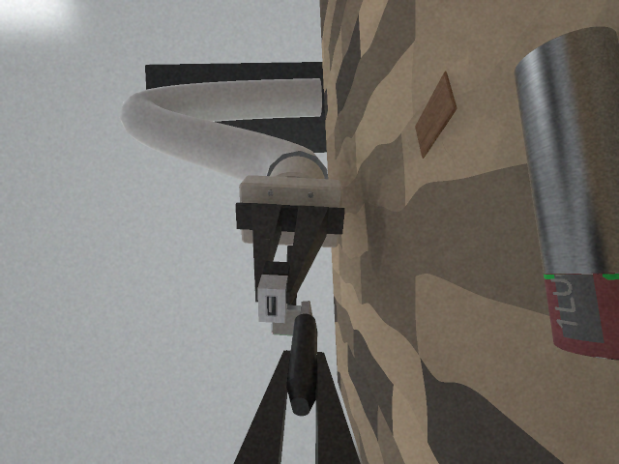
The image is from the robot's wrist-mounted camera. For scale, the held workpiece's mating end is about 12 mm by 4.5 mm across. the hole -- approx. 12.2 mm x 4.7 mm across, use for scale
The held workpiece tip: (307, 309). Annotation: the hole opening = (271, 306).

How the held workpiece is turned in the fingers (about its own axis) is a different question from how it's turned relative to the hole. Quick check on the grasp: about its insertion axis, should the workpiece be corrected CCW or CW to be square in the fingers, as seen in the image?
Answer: CW
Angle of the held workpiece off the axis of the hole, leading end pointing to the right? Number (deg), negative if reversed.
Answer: 1
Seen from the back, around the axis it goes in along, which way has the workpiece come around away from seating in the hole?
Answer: Counterclockwise
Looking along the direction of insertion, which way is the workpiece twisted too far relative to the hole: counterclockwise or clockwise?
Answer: counterclockwise
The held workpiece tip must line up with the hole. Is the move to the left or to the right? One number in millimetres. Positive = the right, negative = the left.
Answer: -19
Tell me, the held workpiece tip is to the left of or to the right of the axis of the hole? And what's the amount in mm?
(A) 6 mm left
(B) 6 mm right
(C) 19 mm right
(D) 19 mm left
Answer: C
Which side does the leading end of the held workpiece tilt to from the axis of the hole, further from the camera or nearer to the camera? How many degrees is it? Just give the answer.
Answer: 2° nearer
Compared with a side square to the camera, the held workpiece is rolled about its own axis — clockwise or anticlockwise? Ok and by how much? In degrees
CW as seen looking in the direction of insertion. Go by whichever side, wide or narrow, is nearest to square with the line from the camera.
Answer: 12° anticlockwise
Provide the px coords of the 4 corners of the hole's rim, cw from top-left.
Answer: (267, 296), (276, 296), (276, 315), (267, 315)
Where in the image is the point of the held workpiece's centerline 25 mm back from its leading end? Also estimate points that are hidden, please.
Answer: (304, 346)
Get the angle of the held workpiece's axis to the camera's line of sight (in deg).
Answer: 41
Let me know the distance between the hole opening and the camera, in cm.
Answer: 16.9 cm
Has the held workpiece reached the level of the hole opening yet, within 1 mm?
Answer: Yes
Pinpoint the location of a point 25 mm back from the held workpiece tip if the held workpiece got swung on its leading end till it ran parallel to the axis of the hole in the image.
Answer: (305, 345)
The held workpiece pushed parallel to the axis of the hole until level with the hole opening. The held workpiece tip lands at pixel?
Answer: (307, 309)
